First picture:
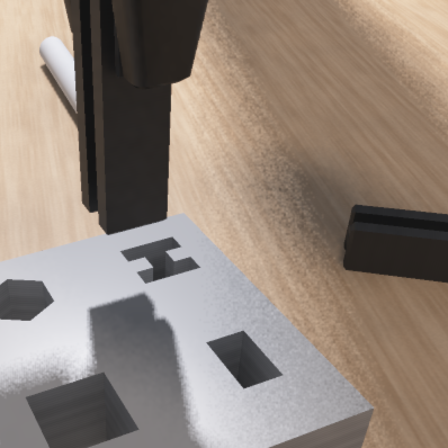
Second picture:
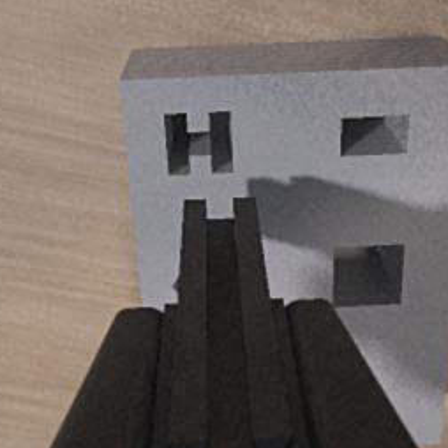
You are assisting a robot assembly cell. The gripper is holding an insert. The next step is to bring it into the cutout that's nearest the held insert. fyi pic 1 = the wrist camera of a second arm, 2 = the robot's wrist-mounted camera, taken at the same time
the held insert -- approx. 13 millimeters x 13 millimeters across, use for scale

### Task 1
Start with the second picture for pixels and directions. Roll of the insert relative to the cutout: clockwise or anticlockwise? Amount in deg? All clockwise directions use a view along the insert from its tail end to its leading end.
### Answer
0°

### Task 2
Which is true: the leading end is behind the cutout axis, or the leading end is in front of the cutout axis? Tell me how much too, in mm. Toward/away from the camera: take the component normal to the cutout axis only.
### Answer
behind, 10.1 mm
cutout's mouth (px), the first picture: [159, 259]
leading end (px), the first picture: [123, 213]
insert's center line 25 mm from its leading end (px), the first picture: [122, 94]
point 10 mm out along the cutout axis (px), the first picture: [160, 221]
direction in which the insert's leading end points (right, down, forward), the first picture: [0.04, 0.75, 0.66]
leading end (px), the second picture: [220, 227]
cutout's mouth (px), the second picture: [199, 143]
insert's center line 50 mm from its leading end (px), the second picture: [229, 430]
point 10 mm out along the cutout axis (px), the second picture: [199, 163]
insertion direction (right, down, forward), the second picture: [-0.05, -0.38, 0.92]
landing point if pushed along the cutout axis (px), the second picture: [219, 189]
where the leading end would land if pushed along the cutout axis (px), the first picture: [124, 279]

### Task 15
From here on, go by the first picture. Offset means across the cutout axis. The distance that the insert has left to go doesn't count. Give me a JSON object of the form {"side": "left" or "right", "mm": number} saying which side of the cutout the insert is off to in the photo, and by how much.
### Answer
{"side": "left", "mm": 7.7}

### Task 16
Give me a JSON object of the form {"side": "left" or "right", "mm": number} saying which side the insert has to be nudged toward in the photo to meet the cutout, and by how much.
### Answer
{"side": "right", "mm": 7.7}
